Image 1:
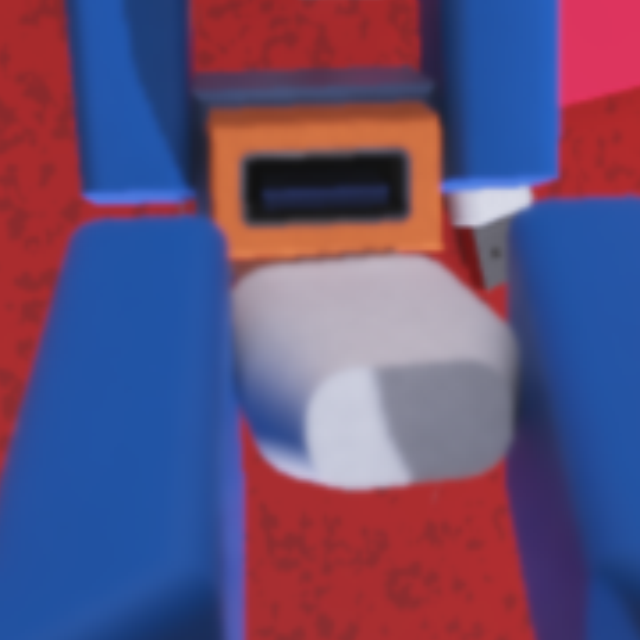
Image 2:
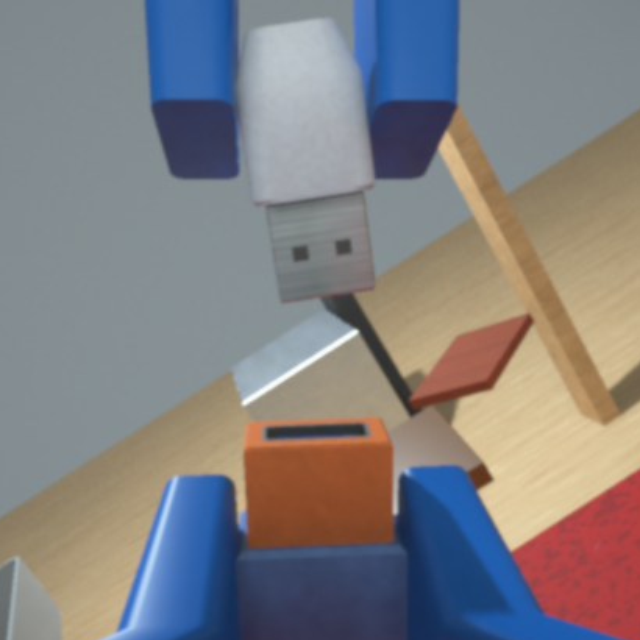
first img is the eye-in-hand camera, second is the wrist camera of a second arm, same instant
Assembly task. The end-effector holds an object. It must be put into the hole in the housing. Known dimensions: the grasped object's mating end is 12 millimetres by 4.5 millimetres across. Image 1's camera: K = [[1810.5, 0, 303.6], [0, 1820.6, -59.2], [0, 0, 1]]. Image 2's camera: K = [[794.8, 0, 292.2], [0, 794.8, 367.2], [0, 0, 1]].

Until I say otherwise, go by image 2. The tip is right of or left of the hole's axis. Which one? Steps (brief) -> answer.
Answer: Tip at x=327, y=294, hole at x=315, y=431
Gap along the axis ≈ 16.5 mm
Pushed straight in, it lands at x=329, y=419
Its miss has a component of 14.4 px right
Scale that way ≈ 7.82 px/mm
Offset = 14.4 / 7.82 = 1.8 mm
Answer: Right
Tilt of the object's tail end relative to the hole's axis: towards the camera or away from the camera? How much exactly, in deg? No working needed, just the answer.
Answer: 2 degrees away
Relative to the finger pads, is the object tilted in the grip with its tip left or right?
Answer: Right
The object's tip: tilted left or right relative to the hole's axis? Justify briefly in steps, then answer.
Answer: Tip at x=327, y=294
30 mm back along its center line: x=291, y=43
If it were straight, that would be at x=321, y=38
The difference has a component of 29.6 px left
At about 8.56 px/mm, that's 29.6 / 8.56 = 3.5 mm
Its tail end leans asin(3.5 / 30) = 7° that way, so its tip points right
Answer: Right
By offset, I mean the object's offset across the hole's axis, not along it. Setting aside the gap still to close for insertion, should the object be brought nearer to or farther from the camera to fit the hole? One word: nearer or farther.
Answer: nearer
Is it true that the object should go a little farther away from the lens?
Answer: No
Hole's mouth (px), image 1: x=325, y=187
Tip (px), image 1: x=311, y=285
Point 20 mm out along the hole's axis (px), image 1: x=342, y=227
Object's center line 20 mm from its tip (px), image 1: x=367, y=363
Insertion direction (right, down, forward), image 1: [-0.04, 0.00, 1.00]
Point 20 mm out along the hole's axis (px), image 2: x=311, y=272
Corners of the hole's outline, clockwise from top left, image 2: x=266, y=427, x=363, y=423, x=367, y=436, x=266, y=440
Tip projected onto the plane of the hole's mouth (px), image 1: x=300, y=245
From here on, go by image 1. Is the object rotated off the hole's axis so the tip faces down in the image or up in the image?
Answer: Up
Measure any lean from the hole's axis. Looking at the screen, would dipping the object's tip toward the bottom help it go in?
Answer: Yes
